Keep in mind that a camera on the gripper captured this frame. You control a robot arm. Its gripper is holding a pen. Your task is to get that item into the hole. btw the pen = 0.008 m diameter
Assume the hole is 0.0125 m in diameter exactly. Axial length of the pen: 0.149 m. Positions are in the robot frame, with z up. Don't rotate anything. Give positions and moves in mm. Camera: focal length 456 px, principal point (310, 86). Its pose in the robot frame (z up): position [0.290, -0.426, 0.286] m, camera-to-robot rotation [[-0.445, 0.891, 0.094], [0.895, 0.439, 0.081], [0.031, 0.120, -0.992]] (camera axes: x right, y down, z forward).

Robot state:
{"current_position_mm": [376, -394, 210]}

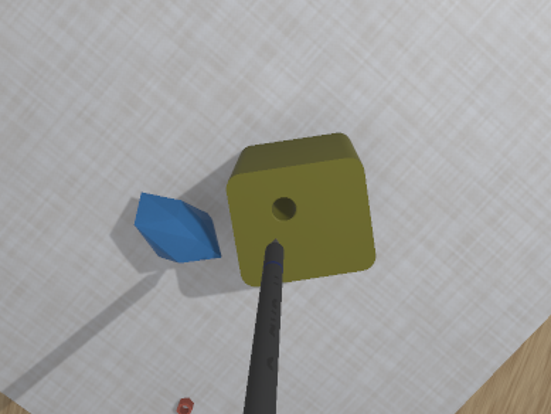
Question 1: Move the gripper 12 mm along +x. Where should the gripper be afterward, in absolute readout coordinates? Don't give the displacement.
[388, -394, 210]

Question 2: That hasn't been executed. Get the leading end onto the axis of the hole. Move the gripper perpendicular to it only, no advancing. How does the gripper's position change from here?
[-2, 2, 0]
